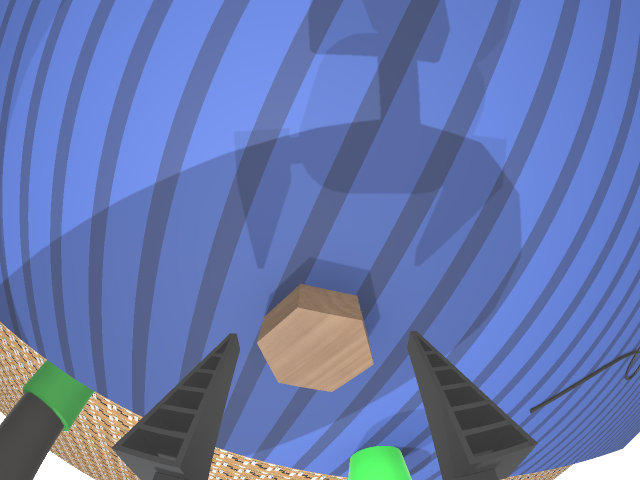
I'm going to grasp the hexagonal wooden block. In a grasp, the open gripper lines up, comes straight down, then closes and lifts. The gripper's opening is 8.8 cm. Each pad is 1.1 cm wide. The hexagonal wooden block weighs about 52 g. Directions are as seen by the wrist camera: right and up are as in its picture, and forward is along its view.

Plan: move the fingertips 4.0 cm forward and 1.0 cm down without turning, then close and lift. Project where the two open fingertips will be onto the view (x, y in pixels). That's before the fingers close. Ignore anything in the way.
(254, 336) and (389, 335)

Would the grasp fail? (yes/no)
no

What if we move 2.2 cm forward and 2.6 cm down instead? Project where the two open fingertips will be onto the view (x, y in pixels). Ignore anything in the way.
(251, 369) and (396, 367)

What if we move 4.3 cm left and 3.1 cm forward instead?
(188, 321) and (324, 325)
